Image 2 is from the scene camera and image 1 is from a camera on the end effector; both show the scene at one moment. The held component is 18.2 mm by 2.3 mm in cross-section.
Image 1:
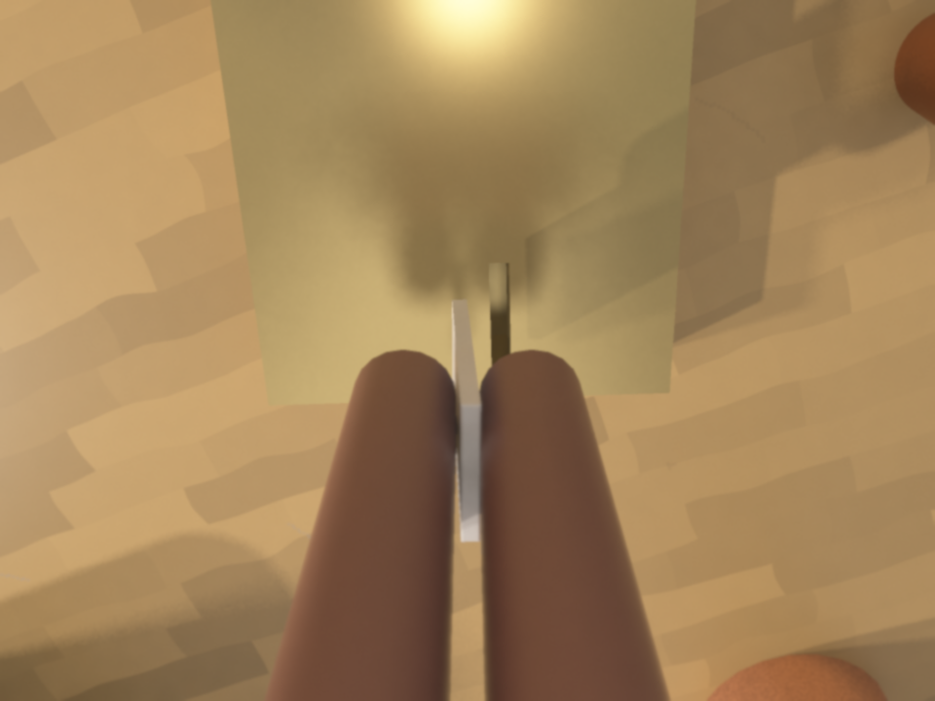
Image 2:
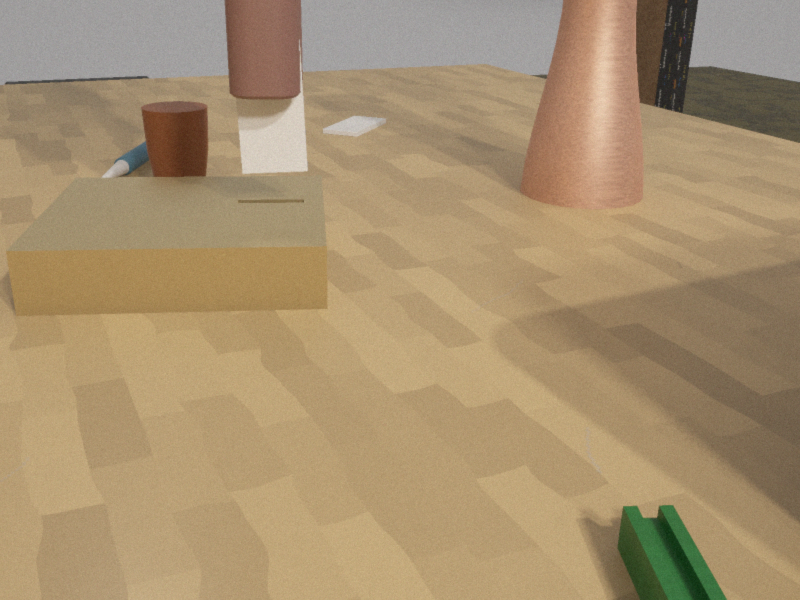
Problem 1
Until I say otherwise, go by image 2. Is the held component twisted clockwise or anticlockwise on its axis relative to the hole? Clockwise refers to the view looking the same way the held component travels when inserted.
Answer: clockwise

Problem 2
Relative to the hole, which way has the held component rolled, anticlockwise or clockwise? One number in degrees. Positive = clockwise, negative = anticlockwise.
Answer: 2.0

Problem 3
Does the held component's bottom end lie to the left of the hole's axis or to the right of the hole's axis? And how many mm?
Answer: right, 1.6 mm

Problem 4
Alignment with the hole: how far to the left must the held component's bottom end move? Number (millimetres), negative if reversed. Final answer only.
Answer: 1.6

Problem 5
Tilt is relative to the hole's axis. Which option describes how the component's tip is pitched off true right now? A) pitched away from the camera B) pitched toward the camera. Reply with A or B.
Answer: B

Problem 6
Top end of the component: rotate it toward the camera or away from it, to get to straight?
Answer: Toward

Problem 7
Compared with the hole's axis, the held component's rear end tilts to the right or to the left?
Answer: left

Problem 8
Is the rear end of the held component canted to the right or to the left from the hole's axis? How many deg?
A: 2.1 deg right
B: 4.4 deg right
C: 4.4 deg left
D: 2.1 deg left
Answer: D

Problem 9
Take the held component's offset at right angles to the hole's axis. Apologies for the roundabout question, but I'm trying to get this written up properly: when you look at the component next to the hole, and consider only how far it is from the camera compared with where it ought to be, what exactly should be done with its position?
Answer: Move it farther from the camera

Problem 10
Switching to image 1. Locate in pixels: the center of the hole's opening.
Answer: (500, 317)

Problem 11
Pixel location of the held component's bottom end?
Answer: (459, 353)

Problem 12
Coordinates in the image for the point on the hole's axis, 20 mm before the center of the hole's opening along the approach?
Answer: (505, 365)

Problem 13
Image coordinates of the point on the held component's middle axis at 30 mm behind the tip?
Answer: (467, 438)

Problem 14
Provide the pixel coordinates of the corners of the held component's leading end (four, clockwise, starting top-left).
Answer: (451, 299), (466, 299), (466, 404), (452, 405)

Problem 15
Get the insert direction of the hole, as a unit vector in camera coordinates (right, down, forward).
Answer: [0.00, -0.40, 0.92]

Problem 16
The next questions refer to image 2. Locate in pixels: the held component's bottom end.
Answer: (275, 172)

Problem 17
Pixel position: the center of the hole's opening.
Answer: (270, 201)

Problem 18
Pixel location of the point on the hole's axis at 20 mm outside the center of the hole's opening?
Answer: (268, 133)

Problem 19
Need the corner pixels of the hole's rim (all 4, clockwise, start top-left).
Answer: (238, 199), (303, 199), (303, 202), (237, 203)

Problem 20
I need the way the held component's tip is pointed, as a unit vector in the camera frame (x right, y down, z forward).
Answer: [0.02, 0.94, 0.34]

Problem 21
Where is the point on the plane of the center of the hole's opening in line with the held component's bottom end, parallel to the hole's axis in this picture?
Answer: (276, 207)

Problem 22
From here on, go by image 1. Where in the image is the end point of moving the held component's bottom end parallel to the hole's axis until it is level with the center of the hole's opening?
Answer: (460, 329)
